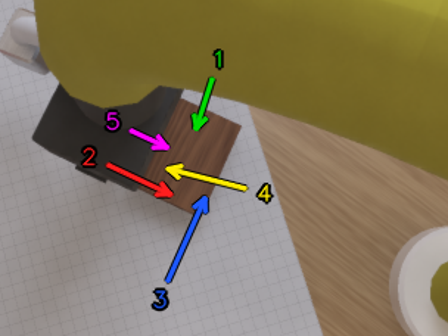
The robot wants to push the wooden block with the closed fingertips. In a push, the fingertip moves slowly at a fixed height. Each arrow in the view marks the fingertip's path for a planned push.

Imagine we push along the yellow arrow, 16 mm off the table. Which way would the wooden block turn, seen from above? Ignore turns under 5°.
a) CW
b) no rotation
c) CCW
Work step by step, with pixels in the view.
The push goes from (244, 188) to (168, 168).
In the view, it goes mostly left.
The center of mass is at (186, 157).
The push's line passes below the center of mass.
Pushing left, below the center of mass, turns it clockwise.
Answer: a
